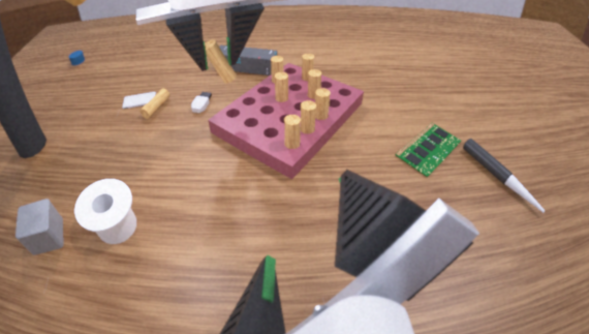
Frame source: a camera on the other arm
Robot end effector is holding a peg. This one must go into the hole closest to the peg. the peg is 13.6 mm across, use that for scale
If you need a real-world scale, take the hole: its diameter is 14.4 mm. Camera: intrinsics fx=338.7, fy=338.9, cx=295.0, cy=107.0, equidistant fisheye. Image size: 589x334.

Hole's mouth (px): (232, 113)
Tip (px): (229, 78)
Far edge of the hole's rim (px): (232, 108)
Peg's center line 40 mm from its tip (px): (209, 45)
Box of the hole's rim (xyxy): [226, 108, 239, 117]
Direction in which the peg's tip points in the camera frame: [0.35, 0.67, 0.66]
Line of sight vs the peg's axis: 59 degrees
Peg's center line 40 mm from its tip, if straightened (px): (225, 40)
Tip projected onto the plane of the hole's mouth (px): (234, 112)
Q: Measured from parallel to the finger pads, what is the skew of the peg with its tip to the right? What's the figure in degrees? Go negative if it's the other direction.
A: 22
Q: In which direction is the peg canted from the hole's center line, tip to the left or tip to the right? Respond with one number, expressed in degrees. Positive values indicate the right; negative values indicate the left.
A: 22
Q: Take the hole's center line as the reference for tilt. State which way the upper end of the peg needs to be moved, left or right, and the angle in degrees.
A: Right, 22 degrees
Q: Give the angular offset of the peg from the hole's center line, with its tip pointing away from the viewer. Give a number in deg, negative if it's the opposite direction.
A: 1
